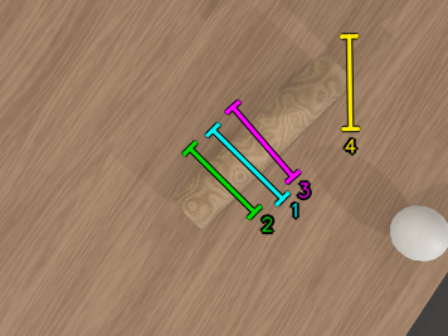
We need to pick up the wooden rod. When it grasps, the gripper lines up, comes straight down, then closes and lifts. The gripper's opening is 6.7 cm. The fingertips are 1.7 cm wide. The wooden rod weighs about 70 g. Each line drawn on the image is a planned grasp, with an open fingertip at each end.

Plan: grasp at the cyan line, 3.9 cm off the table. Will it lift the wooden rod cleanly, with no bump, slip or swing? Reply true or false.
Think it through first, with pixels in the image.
Open fingertips: (212, 130) and (282, 198)
Way in: clear.
Between the pads: nothing. They close 0.8 cm short of it.
Answer: false
